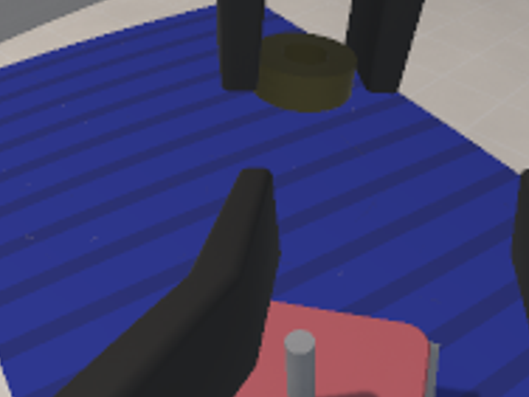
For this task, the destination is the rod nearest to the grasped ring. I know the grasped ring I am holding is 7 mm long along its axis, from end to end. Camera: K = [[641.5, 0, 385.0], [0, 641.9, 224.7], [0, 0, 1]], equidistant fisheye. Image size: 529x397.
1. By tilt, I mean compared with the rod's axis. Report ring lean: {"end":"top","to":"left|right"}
{"end":"top","to":"right"}
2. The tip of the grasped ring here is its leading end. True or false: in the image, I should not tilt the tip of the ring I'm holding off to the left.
True
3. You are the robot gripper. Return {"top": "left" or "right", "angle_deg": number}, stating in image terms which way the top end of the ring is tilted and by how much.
{"top": "right", "angle_deg": 6}
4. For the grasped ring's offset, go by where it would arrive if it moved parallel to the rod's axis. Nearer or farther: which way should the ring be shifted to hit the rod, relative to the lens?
Nearer
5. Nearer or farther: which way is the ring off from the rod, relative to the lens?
Farther
